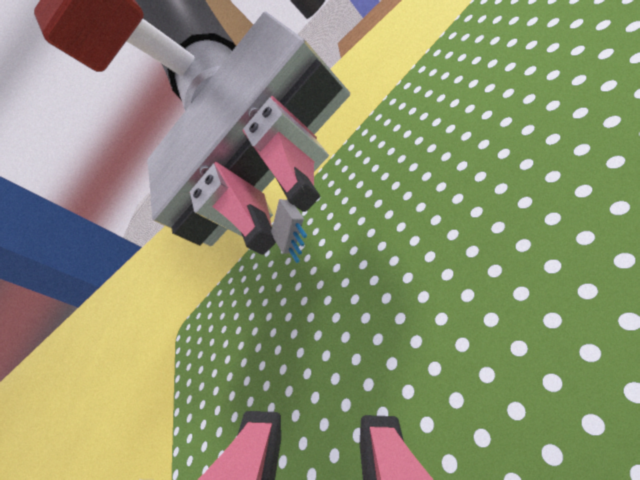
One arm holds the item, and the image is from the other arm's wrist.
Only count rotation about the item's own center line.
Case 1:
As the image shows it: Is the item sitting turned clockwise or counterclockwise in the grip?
counterclockwise
